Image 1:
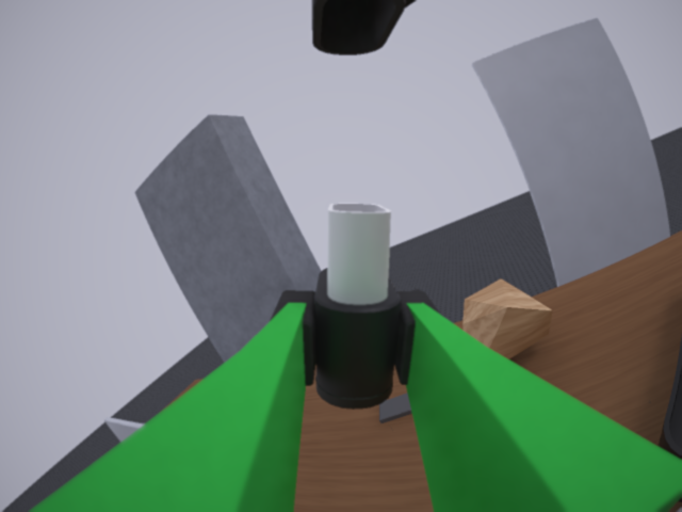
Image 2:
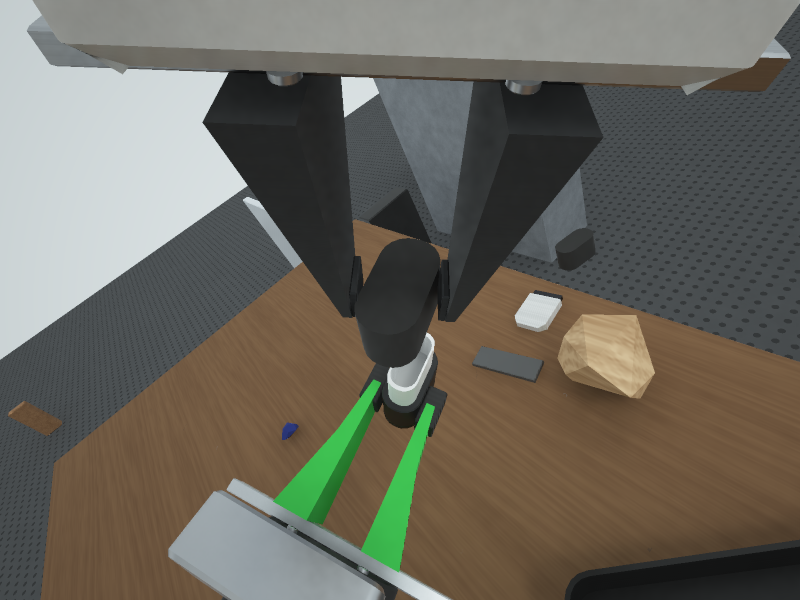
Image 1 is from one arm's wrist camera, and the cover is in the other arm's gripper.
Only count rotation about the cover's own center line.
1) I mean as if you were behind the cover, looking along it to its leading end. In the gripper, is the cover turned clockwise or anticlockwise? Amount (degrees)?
18° clockwise
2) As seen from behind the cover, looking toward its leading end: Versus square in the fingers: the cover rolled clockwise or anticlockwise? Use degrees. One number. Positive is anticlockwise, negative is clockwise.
-18
